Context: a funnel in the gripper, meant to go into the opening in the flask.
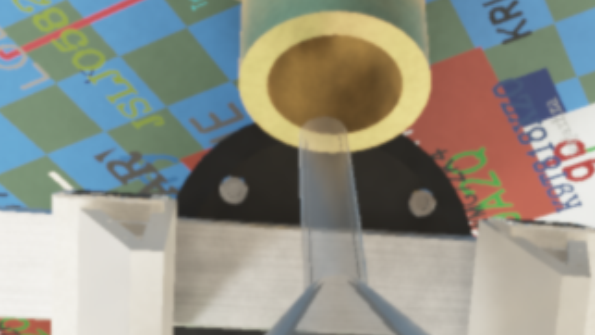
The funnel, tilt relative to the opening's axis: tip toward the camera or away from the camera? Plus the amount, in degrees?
Away, 3.5 degrees

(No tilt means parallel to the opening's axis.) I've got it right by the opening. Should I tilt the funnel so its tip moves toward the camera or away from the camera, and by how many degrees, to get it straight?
Tip toward the camera, 3.5°

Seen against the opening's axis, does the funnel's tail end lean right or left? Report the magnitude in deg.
Right, 3.1 degrees

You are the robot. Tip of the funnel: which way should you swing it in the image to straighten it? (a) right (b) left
a

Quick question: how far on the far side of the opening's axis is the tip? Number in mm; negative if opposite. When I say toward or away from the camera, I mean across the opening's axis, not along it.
5

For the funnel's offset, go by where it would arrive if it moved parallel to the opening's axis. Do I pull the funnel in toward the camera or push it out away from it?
Pull it in toward the camera, 5 mm.

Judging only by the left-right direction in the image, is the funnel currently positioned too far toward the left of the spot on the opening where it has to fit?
Yes

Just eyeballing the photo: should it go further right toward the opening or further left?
It should go further right.
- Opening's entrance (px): x=335, y=87
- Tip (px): x=322, y=134
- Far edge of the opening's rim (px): x=335, y=134
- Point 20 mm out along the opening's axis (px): x=337, y=223
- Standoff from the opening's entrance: 3 mm
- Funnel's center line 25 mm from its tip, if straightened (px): x=325, y=308
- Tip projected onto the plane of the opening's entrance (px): x=322, y=116
